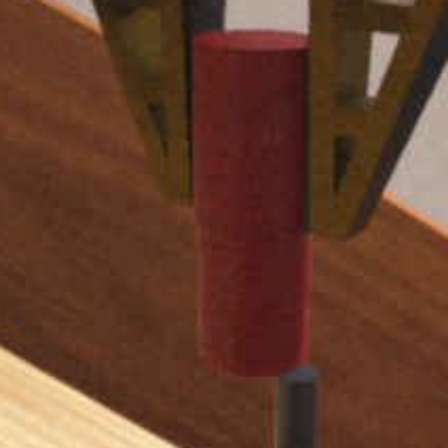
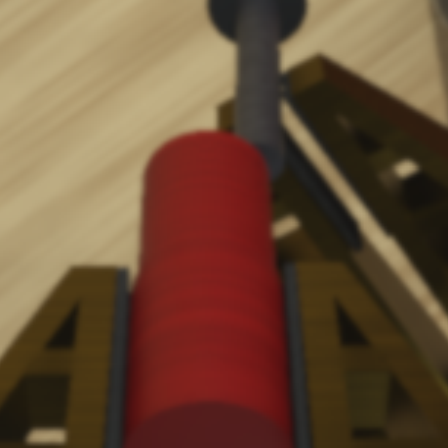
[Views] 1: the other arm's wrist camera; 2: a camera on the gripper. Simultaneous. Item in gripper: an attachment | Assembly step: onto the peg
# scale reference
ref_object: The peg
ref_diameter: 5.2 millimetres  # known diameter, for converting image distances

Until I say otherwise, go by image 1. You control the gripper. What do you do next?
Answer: Move the attachment 5.1 mm right and 2.0 mm towards the camera. Then push it straight on.
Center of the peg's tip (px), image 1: (295, 373)
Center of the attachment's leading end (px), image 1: (253, 354)
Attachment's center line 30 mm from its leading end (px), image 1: (256, 111)
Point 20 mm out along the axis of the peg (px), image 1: (295, 214)
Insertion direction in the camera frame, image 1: [0.00, 0.88, 0.47]
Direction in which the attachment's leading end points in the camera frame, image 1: [-0.03, 0.87, 0.49]
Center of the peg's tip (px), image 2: (258, 163)
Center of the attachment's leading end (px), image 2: (205, 181)
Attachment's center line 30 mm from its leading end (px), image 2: (207, 390)
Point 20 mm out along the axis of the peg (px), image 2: (259, 291)
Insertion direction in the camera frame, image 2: [0.06, -0.58, 0.81]
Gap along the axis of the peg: 1.6 mm
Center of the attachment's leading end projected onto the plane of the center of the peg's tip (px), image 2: (206, 171)
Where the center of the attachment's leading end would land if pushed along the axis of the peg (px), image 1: (253, 366)
